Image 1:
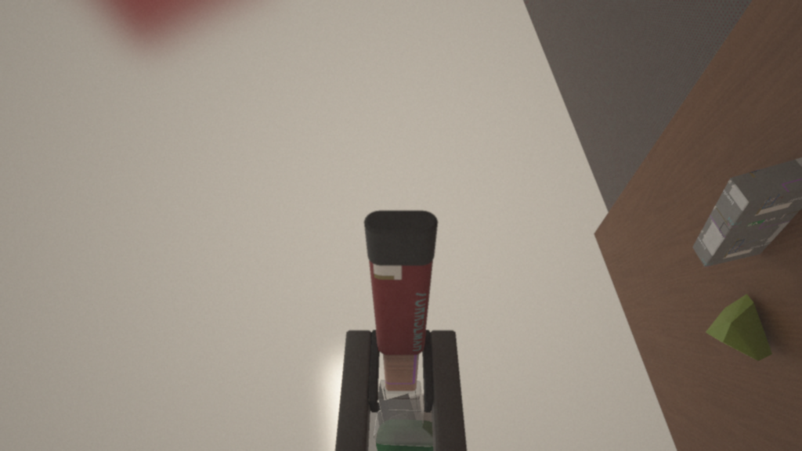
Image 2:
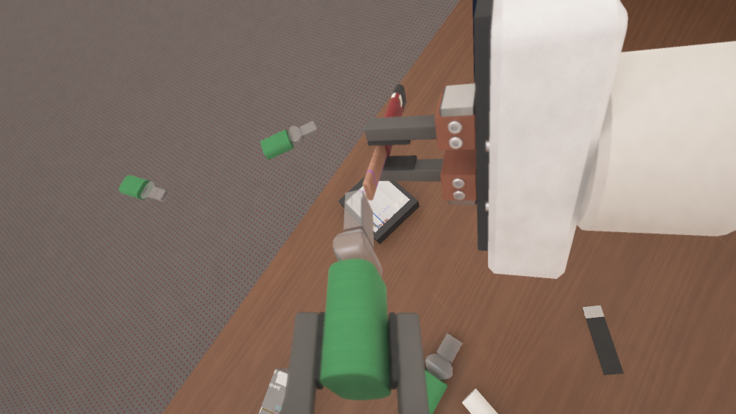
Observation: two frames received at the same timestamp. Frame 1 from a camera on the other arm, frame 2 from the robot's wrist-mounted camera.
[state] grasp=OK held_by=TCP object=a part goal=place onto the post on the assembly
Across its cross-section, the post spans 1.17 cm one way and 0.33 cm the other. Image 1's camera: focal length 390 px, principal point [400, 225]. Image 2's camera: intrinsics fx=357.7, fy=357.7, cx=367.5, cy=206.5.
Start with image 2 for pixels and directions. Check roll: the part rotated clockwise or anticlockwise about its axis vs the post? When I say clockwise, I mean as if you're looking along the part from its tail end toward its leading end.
Anticlockwise
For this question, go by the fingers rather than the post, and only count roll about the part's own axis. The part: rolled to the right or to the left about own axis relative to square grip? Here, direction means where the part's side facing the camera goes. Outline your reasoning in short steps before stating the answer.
Across its leading end, its midline runs from [351, 204] to [368, 200]
Square in the fingers, that would run from [350, 202] to [368, 202]
So it's rolled about 19° to the left
Final answer: Left
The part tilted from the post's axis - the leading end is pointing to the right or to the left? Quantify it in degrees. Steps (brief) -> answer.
Leading end at [359, 202]
50 mm back along its center line: [358, 306]
If it were straight, that would be at [325, 300]
The difference has a component of 33.0 px to the right
At about 2.8 px/mm, that's 33.0 / 2.8 = 11.8 mm
Its tail end leans asin(11.8 / 50) = 14° that way, so its leading end points to the left
Final answer: Left, 14 degrees
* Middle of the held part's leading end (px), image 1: [399, 389]
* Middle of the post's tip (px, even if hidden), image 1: [401, 387]
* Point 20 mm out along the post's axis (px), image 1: [401, 404]
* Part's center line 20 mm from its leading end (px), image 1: [403, 415]
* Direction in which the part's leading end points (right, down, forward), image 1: [-0.09, -0.81, -0.58]
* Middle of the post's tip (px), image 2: [367, 192]
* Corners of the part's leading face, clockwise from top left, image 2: [344, 192], [362, 188], [373, 212], [356, 215]
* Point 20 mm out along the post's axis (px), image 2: [357, 224]
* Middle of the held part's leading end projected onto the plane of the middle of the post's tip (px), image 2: [363, 191]
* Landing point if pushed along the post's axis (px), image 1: [399, 382]
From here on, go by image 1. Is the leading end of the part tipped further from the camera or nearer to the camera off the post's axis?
Further
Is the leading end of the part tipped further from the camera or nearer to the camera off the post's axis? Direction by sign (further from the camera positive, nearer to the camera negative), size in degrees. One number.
13
